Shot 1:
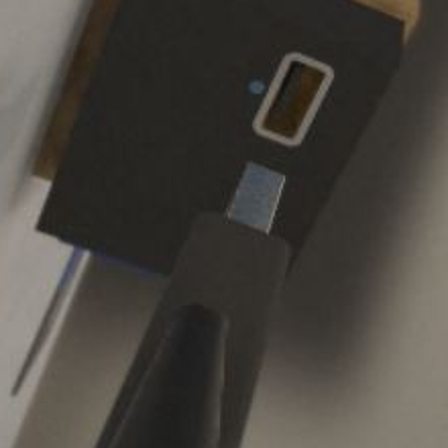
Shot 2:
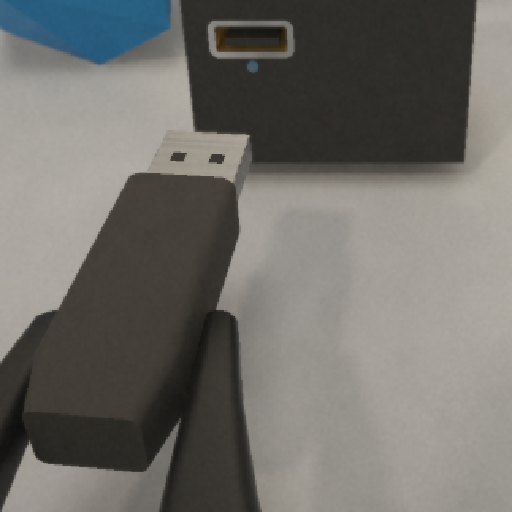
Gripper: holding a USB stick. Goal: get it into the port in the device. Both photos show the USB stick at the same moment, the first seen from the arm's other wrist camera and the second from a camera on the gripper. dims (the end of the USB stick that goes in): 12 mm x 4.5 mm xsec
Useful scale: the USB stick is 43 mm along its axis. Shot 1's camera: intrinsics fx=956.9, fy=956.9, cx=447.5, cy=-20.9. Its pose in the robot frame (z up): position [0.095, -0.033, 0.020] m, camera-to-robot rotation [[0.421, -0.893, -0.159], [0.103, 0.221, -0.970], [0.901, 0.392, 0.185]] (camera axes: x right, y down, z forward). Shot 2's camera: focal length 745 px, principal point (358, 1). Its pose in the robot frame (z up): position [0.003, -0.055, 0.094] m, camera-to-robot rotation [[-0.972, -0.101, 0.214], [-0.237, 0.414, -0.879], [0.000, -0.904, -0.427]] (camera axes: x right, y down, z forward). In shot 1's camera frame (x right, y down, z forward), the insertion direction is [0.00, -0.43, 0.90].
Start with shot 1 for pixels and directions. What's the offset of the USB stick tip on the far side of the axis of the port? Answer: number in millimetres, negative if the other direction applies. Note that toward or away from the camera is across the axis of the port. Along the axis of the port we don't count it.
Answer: -3

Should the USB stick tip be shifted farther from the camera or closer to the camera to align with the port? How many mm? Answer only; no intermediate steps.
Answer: farther, 3 mm

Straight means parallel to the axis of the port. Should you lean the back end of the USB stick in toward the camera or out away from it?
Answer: away

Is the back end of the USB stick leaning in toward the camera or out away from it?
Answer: toward

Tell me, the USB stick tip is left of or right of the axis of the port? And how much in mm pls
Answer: left, 2 mm
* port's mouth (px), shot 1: (293, 100)
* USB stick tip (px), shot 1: (248, 209)
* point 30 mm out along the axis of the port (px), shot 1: (254, 243)
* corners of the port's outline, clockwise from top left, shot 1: (292, 58), (327, 72), (293, 140), (259, 127)
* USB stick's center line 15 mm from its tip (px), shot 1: (218, 293)
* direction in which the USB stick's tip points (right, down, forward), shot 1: [0.00, -0.34, 0.94]
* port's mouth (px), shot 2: (251, 39)
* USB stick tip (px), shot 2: (210, 144)
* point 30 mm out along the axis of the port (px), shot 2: (223, 141)
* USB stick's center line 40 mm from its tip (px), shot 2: (100, 409)
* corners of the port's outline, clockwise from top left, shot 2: (213, 26), (286, 26), (287, 52), (216, 52)
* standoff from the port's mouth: 28 mm
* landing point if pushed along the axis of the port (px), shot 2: (238, 49)
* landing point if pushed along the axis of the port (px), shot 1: (285, 81)

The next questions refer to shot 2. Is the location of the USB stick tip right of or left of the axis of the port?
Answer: left

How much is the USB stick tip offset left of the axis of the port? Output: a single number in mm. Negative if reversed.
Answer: 2

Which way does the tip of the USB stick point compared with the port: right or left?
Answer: Right
